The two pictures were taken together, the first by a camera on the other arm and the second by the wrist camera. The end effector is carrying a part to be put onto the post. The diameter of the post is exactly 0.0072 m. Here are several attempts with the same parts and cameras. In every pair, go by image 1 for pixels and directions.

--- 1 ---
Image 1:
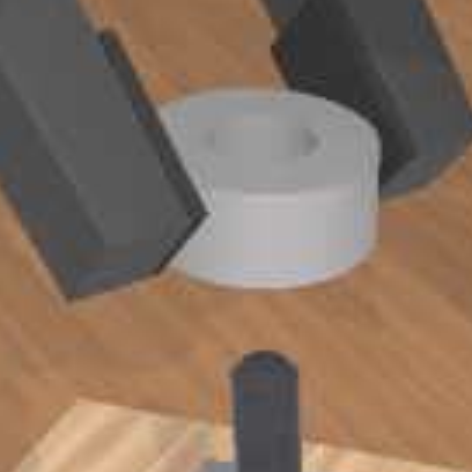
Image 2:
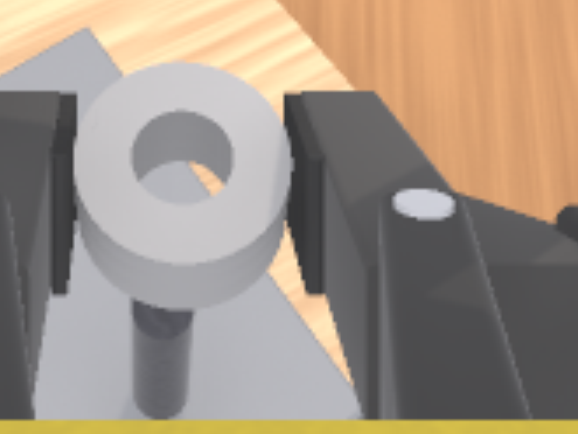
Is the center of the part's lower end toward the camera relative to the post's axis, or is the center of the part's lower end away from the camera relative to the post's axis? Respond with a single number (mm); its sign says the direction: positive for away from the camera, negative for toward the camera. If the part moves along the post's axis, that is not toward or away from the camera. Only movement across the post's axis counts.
-3
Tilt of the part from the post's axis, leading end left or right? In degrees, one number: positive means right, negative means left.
-2
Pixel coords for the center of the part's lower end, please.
(261, 231)
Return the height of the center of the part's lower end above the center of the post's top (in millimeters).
17 mm

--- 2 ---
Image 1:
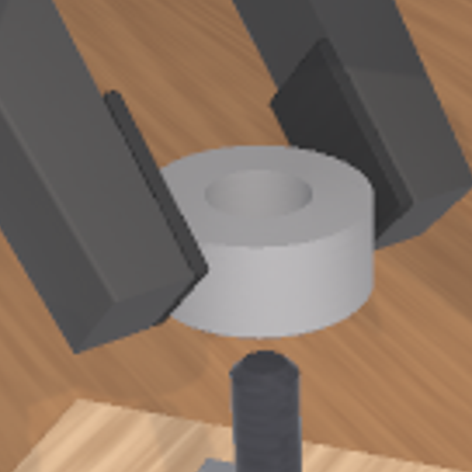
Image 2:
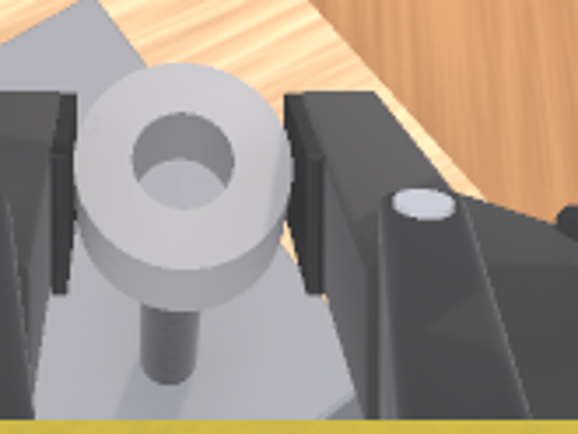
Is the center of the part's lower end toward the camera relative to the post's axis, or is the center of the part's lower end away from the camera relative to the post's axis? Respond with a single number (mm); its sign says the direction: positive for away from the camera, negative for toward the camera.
-1
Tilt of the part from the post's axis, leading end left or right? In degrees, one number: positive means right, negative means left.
0
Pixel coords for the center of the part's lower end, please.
(262, 283)
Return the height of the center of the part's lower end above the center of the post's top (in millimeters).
10 mm

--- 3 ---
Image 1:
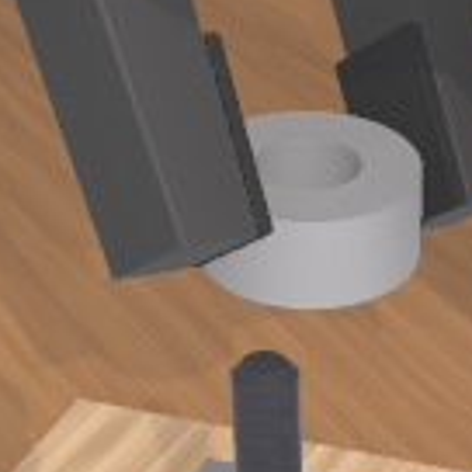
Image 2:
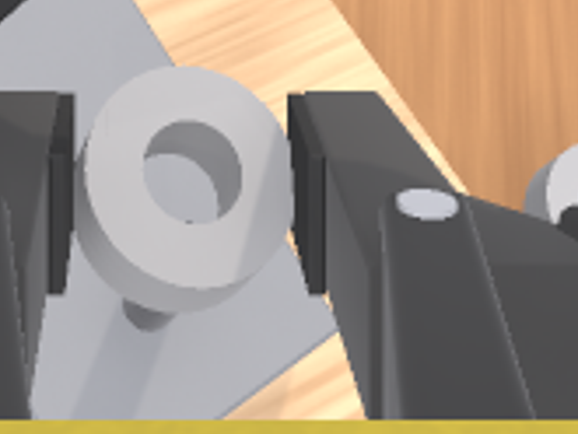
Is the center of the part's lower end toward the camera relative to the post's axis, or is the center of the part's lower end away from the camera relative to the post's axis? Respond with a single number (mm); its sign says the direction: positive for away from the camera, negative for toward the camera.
1
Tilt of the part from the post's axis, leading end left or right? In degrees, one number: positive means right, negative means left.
0
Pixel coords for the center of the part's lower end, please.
(310, 250)
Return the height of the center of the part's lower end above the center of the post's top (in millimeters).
13 mm
